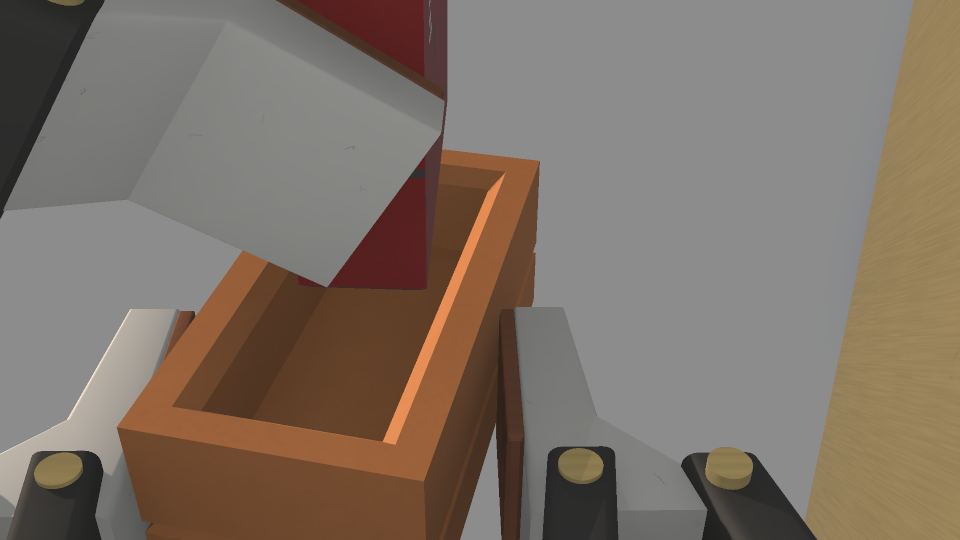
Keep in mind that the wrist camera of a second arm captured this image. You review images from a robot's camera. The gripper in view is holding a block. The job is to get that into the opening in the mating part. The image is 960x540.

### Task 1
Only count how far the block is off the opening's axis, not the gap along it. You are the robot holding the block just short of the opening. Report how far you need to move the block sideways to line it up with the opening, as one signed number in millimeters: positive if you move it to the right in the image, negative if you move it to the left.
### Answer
-3.0 mm

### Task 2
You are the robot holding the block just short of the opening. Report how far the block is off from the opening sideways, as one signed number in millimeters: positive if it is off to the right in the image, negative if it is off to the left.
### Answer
+3.0 mm

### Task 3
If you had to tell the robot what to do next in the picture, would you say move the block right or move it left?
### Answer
I'd say move it left.

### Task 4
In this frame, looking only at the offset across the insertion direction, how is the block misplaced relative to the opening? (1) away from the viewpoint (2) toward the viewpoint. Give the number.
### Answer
1

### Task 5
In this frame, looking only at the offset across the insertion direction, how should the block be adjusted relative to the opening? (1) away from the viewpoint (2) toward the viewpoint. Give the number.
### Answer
2

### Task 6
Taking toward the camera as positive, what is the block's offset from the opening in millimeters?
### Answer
-8.4 mm

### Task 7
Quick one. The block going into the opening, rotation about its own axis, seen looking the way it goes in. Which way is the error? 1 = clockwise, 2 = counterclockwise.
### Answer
2

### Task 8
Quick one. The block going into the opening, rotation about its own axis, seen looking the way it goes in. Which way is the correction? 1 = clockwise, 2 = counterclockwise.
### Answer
1

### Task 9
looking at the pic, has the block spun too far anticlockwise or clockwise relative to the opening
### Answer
anticlockwise
